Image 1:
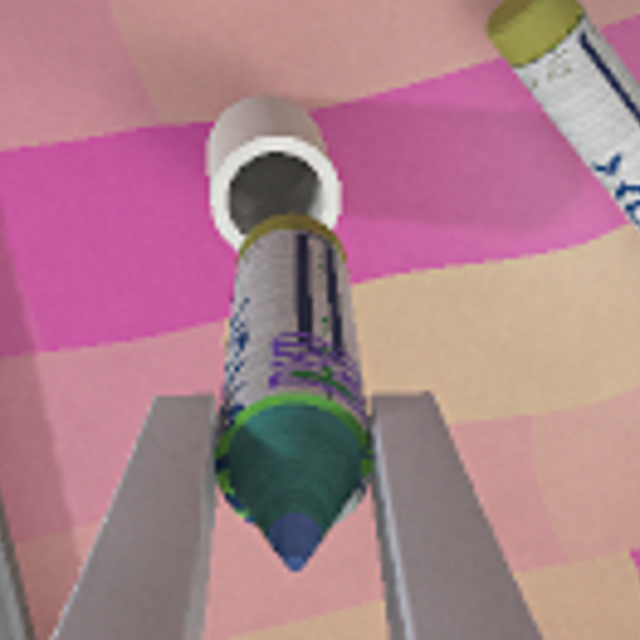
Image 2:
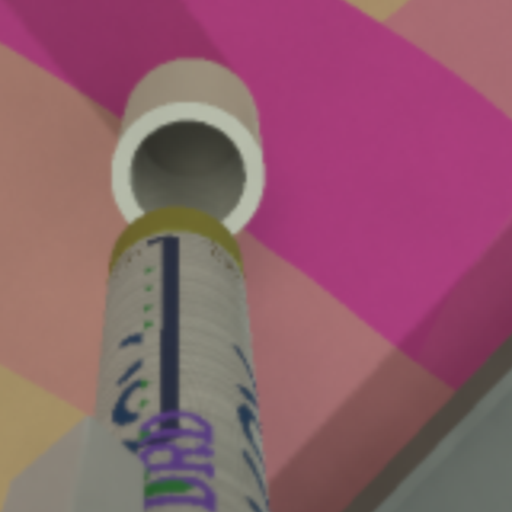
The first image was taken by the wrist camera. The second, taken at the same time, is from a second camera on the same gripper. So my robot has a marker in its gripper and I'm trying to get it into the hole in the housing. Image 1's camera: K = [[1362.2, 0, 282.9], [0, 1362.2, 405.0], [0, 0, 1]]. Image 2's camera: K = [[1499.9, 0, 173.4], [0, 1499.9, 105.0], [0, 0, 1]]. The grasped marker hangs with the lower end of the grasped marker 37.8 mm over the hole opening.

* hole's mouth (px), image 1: [276, 200]
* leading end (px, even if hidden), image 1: [292, 265]
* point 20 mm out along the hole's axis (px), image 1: [284, 235]
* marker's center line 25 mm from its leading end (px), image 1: [292, 321]
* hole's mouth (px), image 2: [187, 176]
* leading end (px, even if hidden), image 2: [176, 265]
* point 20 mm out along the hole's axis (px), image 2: [184, 216]
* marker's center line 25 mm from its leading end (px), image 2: [176, 357]
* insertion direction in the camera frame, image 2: [0.03, -0.23, 0.97]
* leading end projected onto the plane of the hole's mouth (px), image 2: [182, 181]
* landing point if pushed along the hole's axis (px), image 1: [275, 194]

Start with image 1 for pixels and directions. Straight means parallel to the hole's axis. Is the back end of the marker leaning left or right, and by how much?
Left, 4°

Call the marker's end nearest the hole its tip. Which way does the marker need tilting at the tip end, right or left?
Left

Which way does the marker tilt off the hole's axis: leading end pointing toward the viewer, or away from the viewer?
away

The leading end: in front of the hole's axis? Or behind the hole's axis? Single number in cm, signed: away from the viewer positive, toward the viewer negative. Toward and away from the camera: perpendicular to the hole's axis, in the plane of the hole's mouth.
-0.11

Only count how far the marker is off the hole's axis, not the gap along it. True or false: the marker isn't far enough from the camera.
True

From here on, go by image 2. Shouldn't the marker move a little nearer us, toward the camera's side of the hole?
Yes

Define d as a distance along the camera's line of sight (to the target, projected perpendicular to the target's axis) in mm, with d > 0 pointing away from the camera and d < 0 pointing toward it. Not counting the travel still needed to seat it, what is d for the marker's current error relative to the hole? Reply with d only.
0.9
